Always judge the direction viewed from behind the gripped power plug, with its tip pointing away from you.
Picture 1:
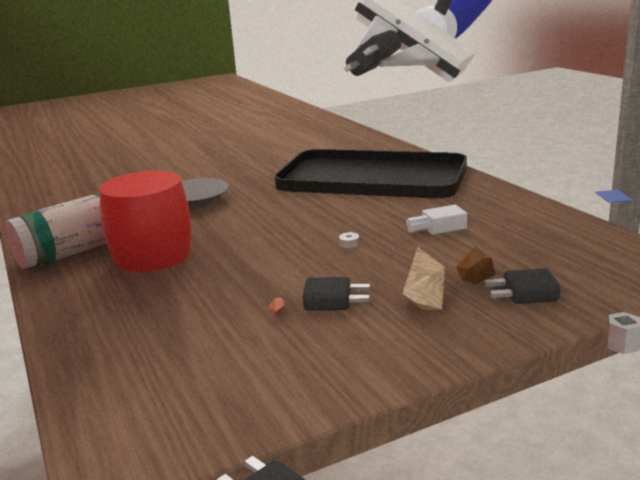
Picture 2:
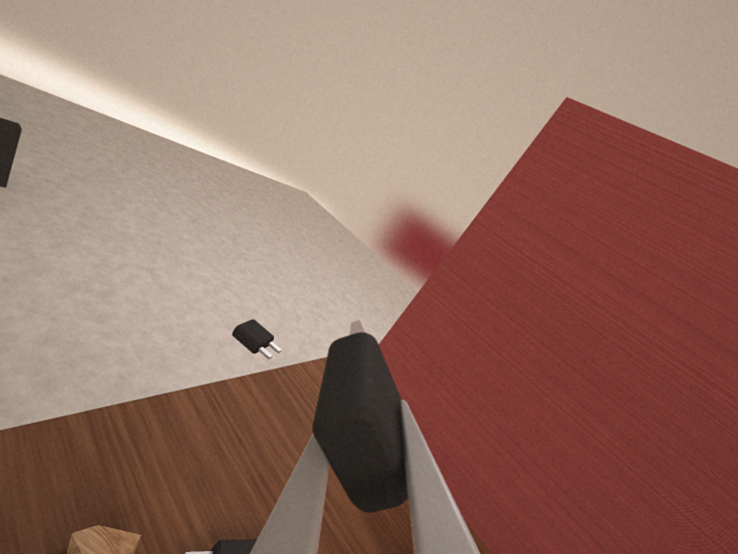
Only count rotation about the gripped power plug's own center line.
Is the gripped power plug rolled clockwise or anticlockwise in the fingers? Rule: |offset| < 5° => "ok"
Anticlockwise
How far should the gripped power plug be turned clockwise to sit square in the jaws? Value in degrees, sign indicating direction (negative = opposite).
21
